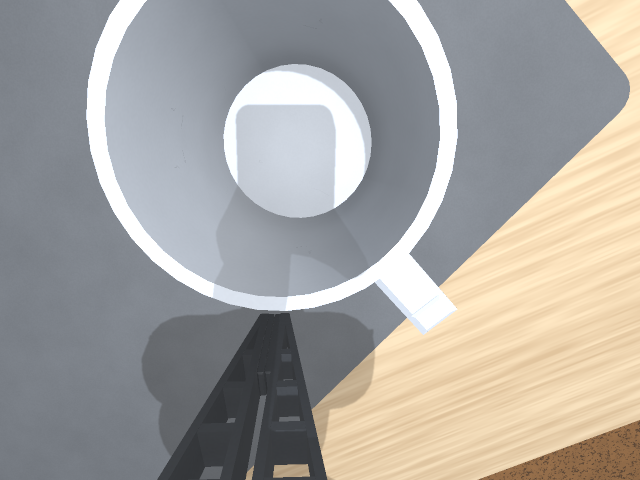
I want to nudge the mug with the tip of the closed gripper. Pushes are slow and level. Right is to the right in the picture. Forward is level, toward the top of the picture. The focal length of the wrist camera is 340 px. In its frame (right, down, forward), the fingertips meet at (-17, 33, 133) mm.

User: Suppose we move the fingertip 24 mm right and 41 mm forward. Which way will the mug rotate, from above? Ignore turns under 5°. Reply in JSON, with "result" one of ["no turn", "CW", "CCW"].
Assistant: {"result": "CCW"}

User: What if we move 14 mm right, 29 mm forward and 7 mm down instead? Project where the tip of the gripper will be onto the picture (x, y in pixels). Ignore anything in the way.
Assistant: (310, 248)

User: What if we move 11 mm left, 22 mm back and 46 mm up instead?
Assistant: (220, 477)

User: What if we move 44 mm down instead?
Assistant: (285, 280)

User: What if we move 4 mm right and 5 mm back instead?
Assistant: (287, 335)
